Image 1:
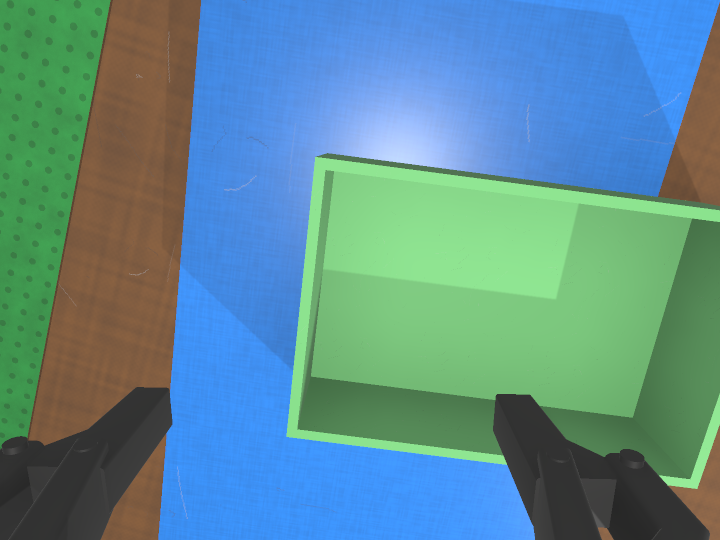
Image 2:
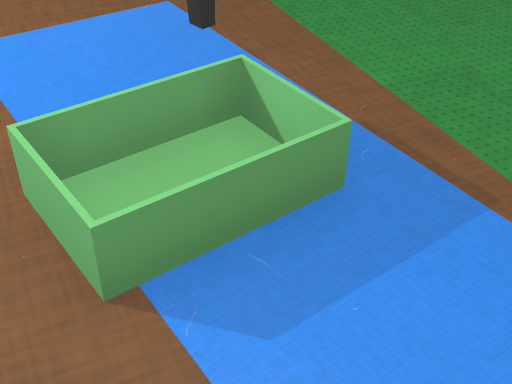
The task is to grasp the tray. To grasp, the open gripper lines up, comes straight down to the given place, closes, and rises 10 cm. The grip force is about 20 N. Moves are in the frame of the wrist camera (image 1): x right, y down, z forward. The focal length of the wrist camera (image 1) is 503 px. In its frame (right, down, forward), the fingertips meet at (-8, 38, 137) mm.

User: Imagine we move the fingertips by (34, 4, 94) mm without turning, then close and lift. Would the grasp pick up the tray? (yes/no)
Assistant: no

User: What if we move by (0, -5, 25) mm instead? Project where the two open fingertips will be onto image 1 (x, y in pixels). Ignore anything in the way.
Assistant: (200, 371) and (473, 376)

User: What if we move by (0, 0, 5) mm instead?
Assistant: (177, 402) and (489, 408)
